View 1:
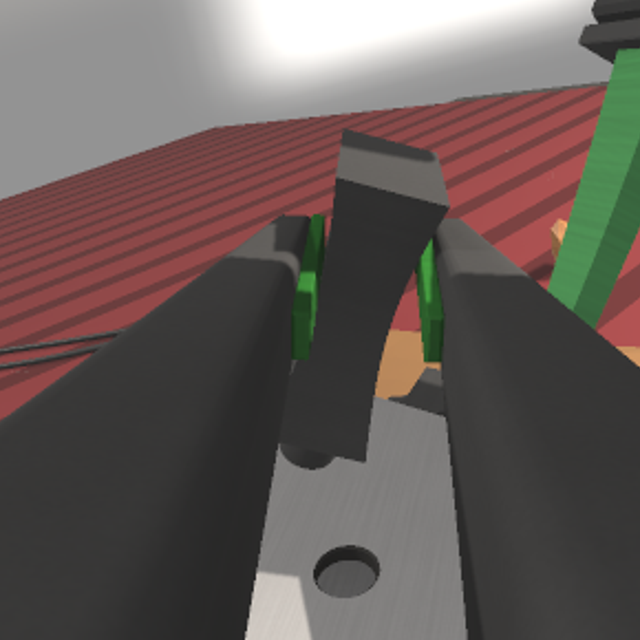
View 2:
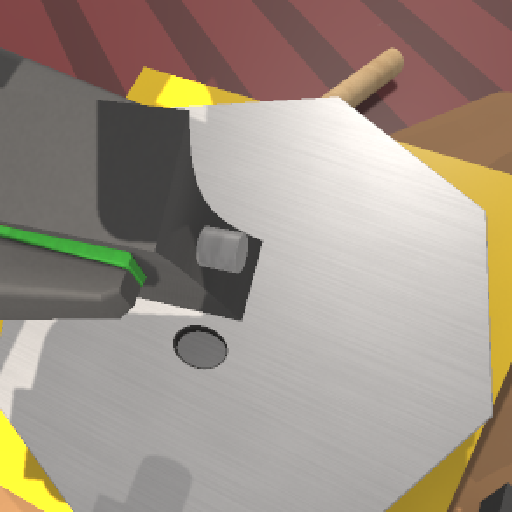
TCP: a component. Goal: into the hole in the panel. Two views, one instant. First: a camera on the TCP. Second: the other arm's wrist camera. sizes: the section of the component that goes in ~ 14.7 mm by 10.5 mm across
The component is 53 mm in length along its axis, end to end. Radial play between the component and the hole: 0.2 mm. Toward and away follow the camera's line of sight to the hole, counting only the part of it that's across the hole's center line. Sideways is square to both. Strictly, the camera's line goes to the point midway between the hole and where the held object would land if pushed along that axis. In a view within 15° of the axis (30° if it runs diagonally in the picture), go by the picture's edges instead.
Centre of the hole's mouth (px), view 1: [346, 570]
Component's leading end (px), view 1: [306, 446]
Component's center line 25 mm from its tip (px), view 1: [344, 322]
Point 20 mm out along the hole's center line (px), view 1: [349, 482]
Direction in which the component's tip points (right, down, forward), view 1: [-0.25, 0.95, 0.20]
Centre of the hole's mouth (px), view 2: [200, 346]
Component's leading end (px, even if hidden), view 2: [199, 279]
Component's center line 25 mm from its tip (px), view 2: [154, 241]
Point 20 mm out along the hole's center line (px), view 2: [182, 316]
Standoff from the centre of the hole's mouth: 25.2 mm
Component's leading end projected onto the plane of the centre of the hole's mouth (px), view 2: [218, 324]
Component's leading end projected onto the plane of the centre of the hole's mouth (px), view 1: [306, 559]
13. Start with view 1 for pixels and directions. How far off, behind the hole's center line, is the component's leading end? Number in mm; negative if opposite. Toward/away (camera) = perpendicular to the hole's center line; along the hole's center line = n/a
3.3
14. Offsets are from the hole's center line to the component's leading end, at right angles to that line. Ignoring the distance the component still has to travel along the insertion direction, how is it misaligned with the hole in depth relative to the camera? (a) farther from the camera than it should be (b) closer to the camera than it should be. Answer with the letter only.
a
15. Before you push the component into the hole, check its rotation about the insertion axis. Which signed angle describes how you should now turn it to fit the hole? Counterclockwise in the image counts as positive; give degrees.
-9.3°
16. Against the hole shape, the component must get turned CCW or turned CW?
CW
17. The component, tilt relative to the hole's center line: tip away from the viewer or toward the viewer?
Away
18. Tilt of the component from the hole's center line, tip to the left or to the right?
Left
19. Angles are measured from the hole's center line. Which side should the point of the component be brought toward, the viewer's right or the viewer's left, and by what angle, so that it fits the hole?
The viewer's right, 13.8°
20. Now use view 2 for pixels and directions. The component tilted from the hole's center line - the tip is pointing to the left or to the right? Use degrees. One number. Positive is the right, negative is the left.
11.2
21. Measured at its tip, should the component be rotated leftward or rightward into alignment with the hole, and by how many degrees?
Leftward, 11.2°
